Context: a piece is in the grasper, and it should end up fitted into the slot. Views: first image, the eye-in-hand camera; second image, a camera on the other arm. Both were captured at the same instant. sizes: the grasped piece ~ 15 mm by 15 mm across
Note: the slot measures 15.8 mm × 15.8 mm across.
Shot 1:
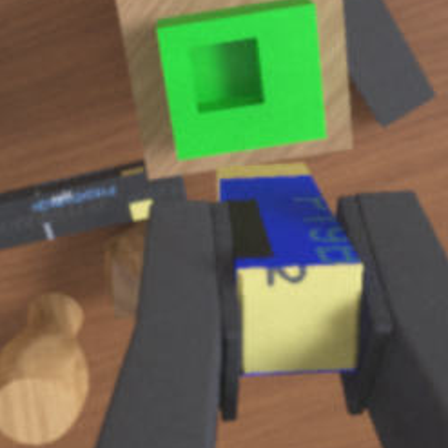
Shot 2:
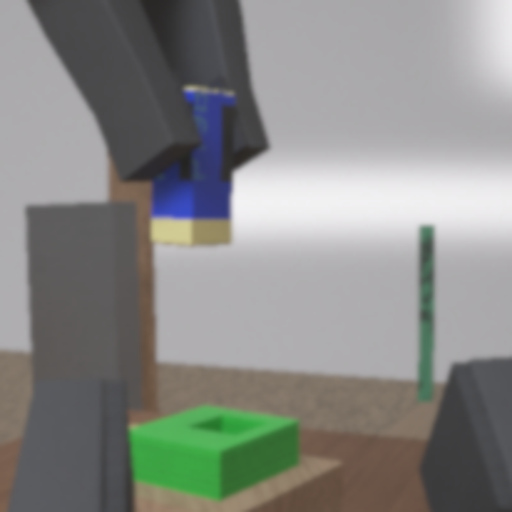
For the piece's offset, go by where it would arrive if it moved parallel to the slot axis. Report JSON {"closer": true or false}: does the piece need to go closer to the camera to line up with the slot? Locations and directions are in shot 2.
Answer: {"closer": true}
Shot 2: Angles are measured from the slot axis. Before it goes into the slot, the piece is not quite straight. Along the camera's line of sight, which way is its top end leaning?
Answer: Toward the camera
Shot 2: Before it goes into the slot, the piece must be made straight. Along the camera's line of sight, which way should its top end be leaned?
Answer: Away from the camera
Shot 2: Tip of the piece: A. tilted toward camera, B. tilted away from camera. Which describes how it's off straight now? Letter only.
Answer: B
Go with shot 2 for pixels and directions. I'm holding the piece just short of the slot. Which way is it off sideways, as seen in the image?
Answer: Left.
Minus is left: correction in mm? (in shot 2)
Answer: 9 mm
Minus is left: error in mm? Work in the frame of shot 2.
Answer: -9 mm
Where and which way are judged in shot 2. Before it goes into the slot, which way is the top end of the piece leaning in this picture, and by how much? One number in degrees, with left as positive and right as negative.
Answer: -2.4°
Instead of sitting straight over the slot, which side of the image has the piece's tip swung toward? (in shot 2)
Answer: Left
